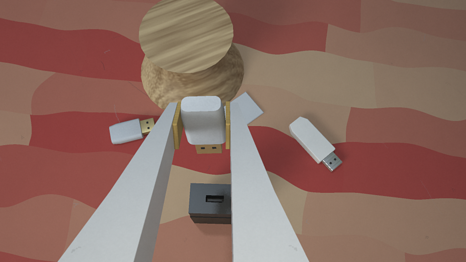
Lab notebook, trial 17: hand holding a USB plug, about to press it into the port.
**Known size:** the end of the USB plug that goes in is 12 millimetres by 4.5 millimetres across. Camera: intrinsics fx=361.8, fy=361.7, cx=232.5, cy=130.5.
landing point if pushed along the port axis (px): (214, 184)
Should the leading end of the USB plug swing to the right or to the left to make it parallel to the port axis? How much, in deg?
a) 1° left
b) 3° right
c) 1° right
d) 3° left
d
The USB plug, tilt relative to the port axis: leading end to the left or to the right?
right
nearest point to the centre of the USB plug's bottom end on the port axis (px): (209, 169)
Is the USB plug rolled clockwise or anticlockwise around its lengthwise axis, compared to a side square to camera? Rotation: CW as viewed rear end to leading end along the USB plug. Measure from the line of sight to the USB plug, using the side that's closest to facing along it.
clockwise
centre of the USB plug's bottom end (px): (209, 149)
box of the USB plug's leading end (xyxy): [197, 145, 222, 153]
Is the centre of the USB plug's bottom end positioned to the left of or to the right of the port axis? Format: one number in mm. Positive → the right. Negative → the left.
0
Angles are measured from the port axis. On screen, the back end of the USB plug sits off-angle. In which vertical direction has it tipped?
Up
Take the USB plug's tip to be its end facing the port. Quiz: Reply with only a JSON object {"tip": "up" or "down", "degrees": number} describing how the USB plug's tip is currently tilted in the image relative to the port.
{"tip": "down", "degrees": 10}
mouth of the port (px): (214, 198)
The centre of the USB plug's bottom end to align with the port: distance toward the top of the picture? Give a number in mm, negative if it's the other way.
-10
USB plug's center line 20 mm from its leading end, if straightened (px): (207, 135)
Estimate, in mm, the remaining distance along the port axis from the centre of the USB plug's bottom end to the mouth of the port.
Unclear from nearly end-on: probably 56 to 81 mm. A look from the side would settle it.
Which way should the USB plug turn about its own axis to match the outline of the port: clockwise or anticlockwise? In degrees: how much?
2° clockwise
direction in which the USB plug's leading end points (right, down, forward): [0.04, 0.51, 0.86]
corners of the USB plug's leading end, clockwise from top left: (197, 145), (222, 145), (222, 153), (197, 153)
